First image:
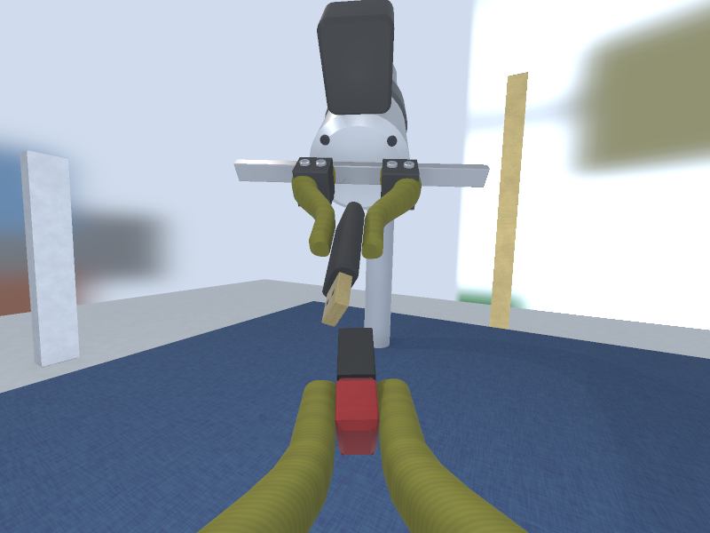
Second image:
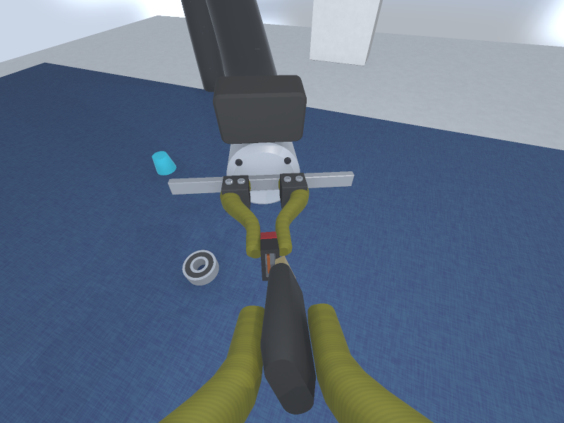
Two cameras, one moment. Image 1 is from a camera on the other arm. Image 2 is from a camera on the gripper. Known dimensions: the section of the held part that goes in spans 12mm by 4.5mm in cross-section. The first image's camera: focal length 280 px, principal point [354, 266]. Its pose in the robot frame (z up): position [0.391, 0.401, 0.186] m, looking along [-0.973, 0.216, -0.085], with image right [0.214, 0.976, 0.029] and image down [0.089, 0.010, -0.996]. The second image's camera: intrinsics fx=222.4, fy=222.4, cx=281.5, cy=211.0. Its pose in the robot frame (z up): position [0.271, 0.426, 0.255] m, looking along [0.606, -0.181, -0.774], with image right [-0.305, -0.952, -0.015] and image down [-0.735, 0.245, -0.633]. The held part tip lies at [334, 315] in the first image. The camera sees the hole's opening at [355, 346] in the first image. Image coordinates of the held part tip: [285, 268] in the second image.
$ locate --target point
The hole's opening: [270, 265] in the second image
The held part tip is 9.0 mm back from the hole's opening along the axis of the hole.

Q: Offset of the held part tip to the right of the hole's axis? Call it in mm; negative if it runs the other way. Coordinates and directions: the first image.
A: -6.3
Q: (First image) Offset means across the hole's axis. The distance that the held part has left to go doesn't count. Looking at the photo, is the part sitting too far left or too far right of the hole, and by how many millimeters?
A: Too far left, 6.3 mm
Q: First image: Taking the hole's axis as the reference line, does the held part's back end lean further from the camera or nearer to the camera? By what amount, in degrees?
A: 5° nearer
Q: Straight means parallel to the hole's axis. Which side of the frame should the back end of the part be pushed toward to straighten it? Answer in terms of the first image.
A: Left
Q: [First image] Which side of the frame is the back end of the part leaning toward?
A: Right
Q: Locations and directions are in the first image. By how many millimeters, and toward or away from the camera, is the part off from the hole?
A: 2.6 mm toward the camera.
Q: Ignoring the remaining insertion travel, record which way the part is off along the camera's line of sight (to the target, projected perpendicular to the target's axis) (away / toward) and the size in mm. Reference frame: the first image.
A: Toward, 2.6 mm
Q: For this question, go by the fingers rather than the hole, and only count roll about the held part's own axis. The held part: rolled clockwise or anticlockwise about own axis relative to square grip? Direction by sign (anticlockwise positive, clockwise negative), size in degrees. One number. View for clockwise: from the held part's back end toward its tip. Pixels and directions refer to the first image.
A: 23
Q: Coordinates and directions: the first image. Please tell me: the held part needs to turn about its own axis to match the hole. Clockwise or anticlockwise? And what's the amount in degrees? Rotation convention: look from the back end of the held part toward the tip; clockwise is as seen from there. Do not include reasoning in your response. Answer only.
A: 23° clockwise
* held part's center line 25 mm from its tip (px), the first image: [343, 258]
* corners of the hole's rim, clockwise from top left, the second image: [264, 253], [275, 253], [276, 276], [266, 277]
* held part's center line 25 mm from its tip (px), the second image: [286, 304]
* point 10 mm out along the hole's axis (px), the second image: [271, 277]
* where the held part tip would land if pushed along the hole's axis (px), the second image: [283, 258]
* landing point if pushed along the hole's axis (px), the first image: [333, 340]
